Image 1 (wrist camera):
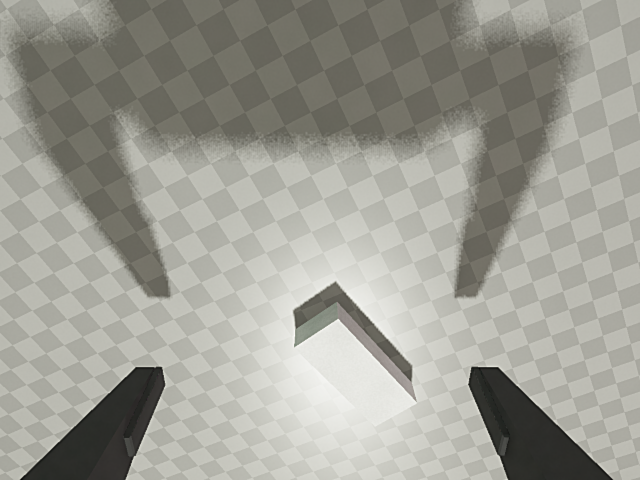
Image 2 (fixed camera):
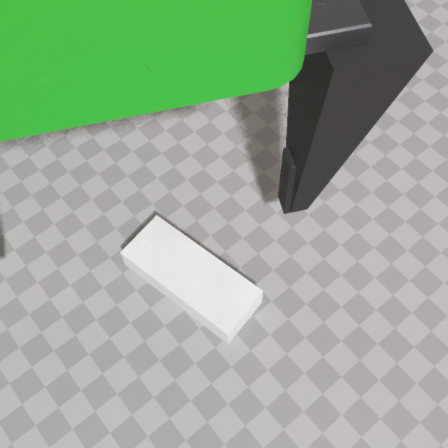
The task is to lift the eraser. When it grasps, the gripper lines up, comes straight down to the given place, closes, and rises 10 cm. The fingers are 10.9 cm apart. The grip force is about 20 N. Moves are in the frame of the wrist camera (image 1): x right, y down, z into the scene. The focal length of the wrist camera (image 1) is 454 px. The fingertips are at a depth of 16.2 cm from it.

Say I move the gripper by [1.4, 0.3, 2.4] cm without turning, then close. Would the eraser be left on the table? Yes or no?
No

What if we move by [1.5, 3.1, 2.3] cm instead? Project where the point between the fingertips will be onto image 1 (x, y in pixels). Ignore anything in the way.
[354, 433]

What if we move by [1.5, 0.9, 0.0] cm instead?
[359, 401]

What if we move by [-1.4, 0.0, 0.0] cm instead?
[277, 375]

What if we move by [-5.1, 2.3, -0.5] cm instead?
[170, 445]
